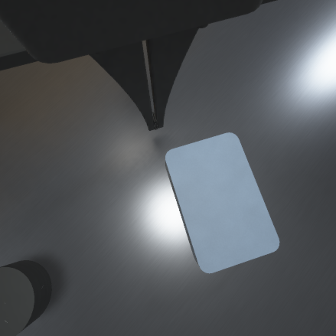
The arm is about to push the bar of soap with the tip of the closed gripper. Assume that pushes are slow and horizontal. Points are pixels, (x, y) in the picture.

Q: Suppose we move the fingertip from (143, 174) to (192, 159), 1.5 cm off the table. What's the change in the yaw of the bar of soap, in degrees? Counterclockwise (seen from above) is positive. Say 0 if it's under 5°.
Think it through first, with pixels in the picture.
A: In the picture, it goes mostly right.
The center of mass is at (215, 199).
The push's line passes above the center of mass.
Pushing right, above the center of mass, turns it clockwise.
Answer: -22
